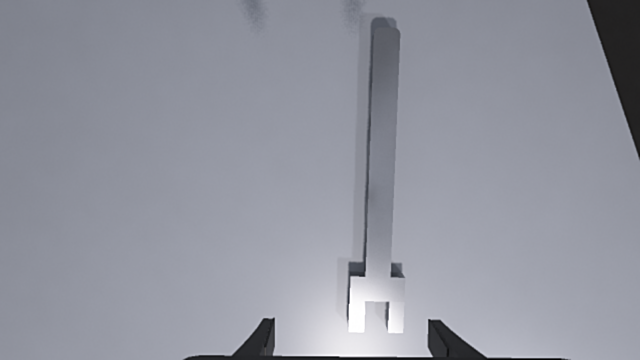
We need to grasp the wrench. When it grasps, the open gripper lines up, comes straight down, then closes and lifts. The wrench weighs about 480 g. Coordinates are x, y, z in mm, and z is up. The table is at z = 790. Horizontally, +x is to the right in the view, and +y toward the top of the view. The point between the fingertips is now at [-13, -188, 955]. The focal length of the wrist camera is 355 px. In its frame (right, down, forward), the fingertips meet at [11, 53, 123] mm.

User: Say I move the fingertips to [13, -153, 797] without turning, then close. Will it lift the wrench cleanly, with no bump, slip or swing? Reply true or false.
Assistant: true

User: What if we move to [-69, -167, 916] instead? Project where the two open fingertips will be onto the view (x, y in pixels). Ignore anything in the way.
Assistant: [163, 242] and [279, 243]

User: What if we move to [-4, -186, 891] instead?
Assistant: [309, 265] and [410, 266]

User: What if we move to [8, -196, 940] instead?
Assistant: [335, 331] and [471, 332]
